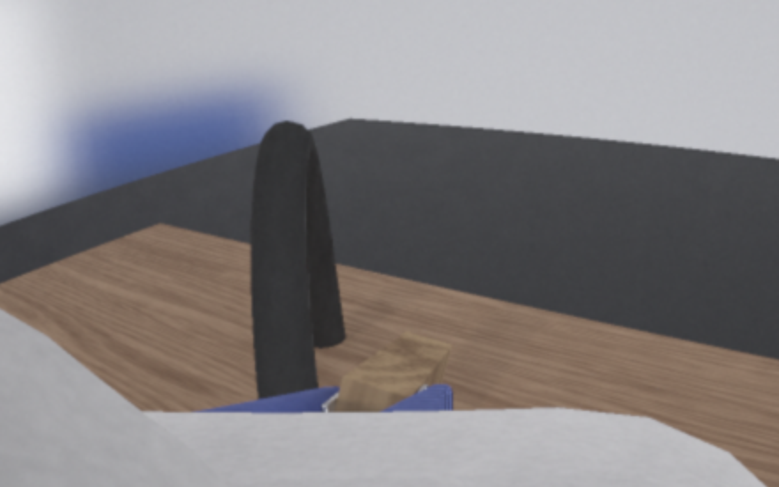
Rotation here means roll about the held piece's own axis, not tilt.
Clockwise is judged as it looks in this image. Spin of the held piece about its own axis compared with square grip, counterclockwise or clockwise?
clockwise
